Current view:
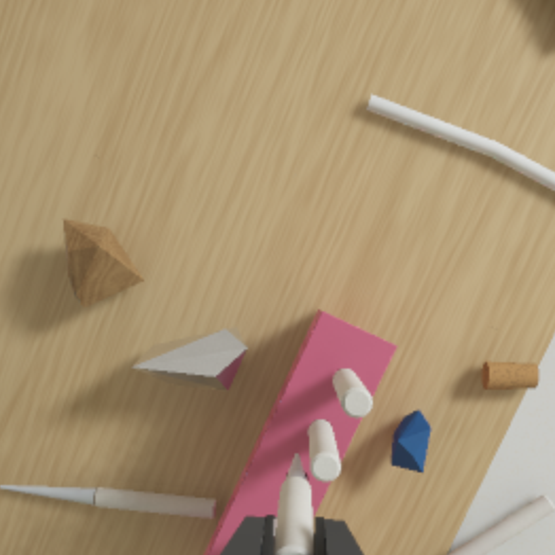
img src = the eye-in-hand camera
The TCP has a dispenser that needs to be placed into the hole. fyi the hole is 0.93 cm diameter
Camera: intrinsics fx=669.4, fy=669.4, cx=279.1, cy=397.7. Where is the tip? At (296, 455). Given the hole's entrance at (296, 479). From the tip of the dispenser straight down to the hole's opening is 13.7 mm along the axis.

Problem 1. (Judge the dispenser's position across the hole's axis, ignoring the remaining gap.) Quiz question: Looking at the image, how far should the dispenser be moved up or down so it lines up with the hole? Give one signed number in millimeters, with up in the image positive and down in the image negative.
-13 mm
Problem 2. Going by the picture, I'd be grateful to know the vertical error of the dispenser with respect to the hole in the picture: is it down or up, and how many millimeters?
Up, 13 mm
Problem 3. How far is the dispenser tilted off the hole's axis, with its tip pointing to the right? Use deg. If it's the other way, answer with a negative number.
0.0
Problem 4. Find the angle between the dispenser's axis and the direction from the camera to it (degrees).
13.2 degrees
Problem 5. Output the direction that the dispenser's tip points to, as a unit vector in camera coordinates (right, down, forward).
[0.03, -0.14, 0.99]
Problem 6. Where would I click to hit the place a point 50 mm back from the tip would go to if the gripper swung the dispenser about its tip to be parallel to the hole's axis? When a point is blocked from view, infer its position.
(295, 493)
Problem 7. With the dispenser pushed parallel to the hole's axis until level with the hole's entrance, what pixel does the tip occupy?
(297, 447)
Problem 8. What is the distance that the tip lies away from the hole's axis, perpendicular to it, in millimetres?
13 mm
